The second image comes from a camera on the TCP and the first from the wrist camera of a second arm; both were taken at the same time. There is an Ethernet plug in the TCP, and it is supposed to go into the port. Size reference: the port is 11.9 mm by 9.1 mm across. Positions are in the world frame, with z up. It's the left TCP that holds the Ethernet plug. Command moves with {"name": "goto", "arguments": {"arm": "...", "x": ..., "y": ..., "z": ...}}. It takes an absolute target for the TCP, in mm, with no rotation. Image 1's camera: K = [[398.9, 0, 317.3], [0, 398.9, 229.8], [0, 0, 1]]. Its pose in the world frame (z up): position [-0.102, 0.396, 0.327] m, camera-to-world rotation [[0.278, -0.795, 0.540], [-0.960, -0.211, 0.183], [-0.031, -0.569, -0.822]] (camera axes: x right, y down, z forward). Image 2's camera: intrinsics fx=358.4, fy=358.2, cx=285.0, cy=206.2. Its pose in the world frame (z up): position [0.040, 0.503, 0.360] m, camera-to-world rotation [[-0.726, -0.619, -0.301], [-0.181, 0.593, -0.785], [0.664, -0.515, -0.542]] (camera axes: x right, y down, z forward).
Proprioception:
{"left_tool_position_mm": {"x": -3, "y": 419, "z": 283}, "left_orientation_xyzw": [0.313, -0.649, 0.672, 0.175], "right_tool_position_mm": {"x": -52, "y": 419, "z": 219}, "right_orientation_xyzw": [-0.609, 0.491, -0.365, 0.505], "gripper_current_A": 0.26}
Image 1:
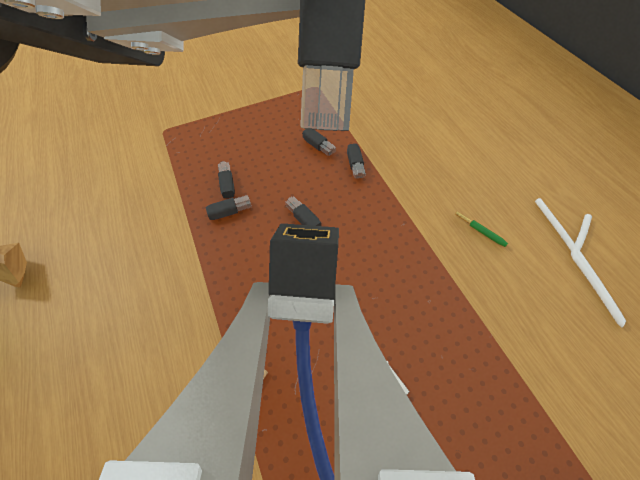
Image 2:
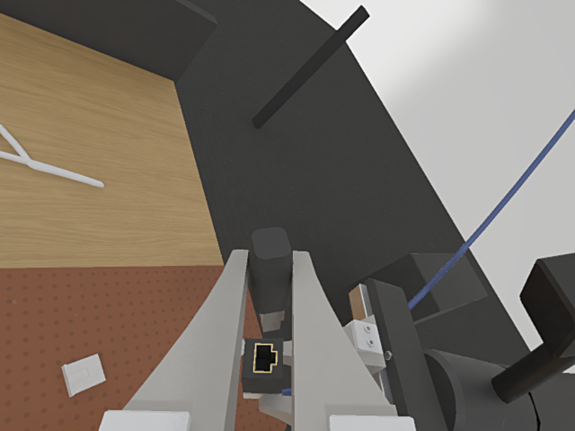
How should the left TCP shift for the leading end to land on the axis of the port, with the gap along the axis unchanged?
{"name": "goto", "arguments": {"arm": "left", "x": -2, "y": 423, "z": 282}}

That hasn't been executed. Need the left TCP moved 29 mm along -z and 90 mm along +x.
{"name": "goto", "arguments": {"arm": "left", "x": 87, "y": 419, "z": 254}}
